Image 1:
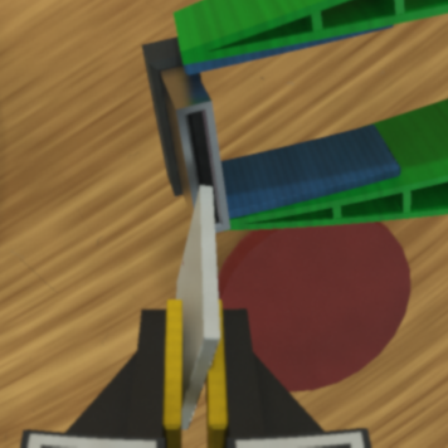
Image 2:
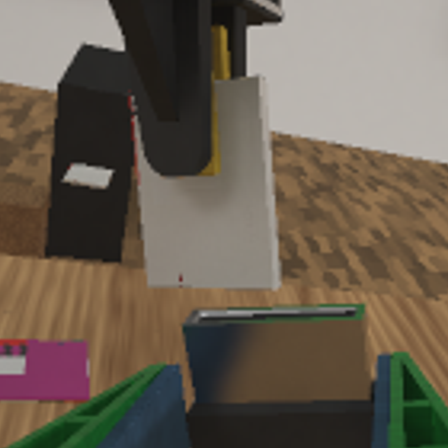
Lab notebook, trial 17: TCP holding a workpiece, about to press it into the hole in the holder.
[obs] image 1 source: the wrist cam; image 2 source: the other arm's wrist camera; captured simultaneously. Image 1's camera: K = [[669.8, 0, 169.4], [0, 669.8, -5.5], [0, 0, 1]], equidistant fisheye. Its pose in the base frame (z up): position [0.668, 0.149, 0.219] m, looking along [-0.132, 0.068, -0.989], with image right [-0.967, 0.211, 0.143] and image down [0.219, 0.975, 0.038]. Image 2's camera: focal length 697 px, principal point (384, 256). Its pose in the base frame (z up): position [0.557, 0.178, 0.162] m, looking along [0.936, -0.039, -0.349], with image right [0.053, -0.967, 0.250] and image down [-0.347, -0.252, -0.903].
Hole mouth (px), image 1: (205, 173)
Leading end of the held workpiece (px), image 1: (193, 237)
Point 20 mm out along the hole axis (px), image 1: (238, 250)
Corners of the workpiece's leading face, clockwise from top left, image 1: (199, 184), (212, 186), (187, 283), (176, 282)
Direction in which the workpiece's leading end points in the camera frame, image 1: [0.02, -0.38, 0.92]
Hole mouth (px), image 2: (275, 314)
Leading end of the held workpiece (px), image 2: (212, 287)
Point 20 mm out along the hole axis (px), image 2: (259, 188)
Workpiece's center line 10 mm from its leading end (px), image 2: (207, 225)
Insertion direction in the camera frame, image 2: [0.06, 0.94, 0.34]
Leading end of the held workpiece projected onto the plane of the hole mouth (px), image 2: (215, 305)
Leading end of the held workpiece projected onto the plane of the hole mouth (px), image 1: (189, 226)

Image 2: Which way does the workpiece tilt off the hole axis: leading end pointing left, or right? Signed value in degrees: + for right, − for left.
-4

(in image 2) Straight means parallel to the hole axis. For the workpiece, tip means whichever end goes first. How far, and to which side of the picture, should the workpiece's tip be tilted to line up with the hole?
4° to the right

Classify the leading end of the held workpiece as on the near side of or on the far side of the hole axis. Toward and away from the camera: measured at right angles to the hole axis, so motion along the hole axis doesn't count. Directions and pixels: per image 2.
Far side

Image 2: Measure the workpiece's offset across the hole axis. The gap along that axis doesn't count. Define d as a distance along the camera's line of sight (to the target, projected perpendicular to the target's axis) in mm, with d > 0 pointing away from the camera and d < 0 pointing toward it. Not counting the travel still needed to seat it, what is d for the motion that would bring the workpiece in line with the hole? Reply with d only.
-7

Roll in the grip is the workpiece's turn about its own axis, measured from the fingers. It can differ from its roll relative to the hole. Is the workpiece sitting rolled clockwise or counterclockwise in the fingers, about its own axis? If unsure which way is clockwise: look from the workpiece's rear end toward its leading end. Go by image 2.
Clockwise

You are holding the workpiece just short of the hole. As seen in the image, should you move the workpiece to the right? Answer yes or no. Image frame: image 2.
Yes

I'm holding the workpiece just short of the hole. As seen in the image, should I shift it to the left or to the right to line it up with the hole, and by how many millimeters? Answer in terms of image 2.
To the right, 9 mm

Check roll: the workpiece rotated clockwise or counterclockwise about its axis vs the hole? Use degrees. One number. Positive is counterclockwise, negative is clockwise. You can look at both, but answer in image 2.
-18

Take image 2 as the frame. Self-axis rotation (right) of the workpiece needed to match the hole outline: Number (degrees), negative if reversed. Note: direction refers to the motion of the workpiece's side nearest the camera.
18

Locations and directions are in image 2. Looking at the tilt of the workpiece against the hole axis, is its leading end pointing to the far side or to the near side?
Near side

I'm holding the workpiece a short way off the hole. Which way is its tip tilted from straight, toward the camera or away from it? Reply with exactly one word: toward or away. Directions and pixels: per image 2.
toward

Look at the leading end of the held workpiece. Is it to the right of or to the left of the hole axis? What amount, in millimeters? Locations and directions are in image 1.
6 mm left

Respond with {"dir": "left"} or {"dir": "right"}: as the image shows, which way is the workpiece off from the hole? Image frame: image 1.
{"dir": "left"}
